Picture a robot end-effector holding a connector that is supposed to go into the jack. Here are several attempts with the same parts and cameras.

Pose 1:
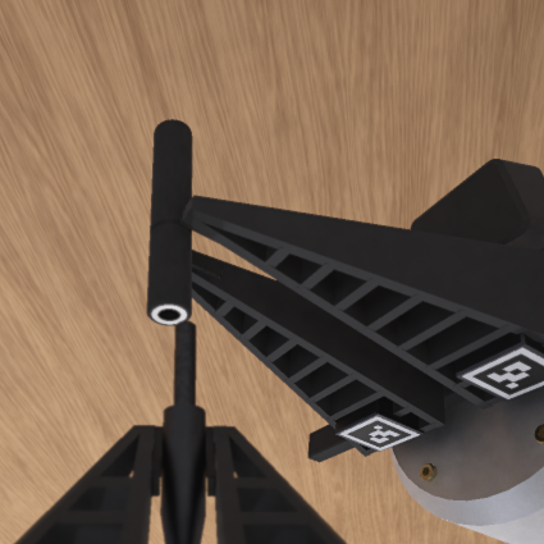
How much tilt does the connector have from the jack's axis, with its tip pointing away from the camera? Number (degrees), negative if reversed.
0
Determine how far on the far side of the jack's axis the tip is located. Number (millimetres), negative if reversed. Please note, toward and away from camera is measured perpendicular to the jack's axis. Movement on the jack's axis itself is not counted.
-3.6
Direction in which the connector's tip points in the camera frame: [0.00, -0.90, 0.44]
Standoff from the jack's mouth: 4.3 mm

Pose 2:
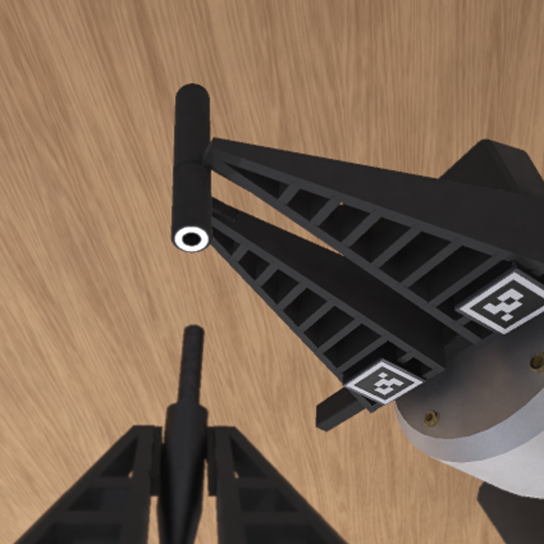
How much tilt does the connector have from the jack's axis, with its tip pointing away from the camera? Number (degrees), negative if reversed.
0
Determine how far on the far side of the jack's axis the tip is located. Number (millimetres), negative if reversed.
-2.2
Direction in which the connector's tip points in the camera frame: [0.06, -0.86, 0.51]
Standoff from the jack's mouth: 25.4 mm

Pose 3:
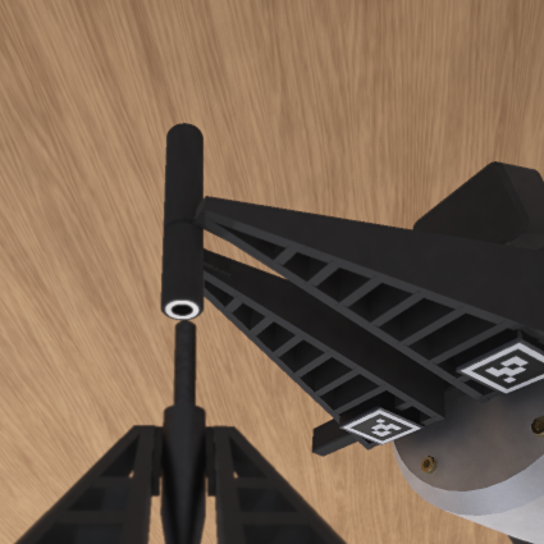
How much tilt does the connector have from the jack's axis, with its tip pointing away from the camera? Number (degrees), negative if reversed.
0
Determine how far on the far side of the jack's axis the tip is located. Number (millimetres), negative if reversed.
-7.8
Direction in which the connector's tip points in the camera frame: [0.00, -0.90, 0.43]
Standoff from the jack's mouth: 8.3 mm

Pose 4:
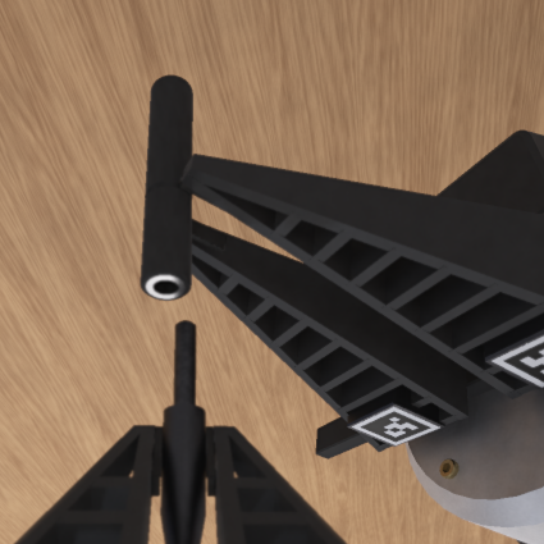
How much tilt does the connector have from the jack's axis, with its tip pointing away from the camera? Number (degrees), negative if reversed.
0
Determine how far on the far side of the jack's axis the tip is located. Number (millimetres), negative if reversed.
9.3
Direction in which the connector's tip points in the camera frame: [0.00, -0.90, 0.44]
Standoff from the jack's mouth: 1.5 mm

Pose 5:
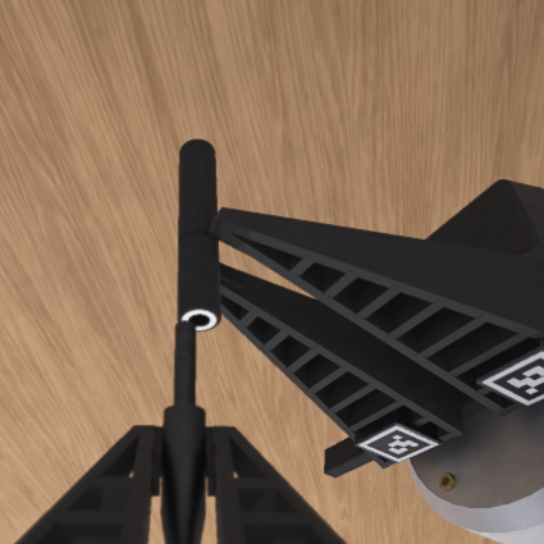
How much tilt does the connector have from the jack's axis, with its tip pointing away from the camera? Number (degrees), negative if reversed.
-3
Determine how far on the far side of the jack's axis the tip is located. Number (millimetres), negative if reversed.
-6.6
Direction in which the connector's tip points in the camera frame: [0.00, -0.90, 0.44]
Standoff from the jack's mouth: 5.6 mm

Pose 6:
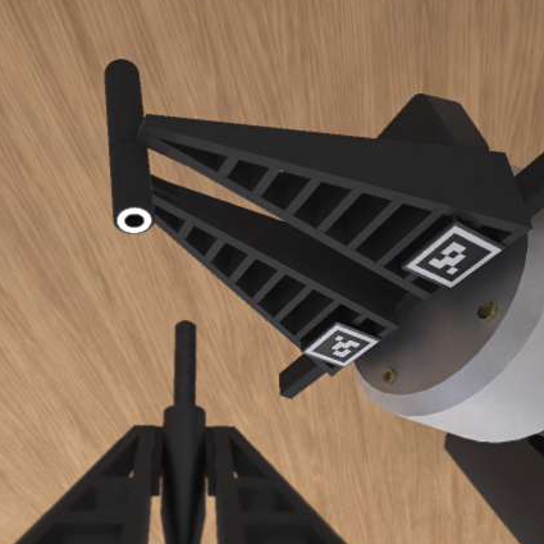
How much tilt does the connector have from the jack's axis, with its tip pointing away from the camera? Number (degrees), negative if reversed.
-2
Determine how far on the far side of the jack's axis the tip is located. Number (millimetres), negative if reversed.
-1.9
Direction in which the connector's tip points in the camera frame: [0.00, -0.90, 0.44]
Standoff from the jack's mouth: 29.0 mm

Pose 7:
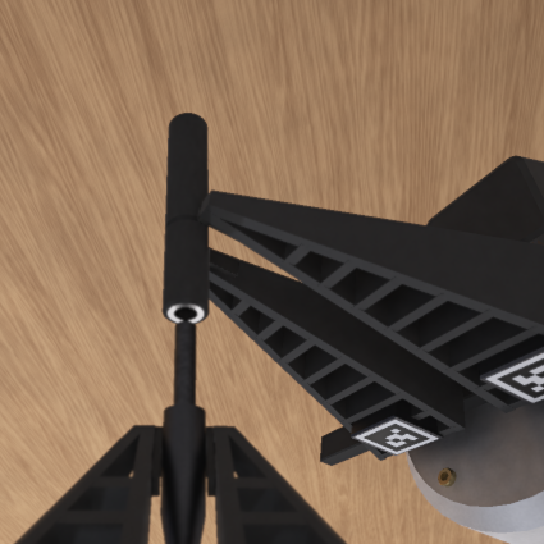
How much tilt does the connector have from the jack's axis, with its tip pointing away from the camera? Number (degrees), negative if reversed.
0
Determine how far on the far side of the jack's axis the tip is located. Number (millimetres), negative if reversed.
0.0
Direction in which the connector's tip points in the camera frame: [0.00, -0.90, 0.44]
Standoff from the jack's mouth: 2.3 mm
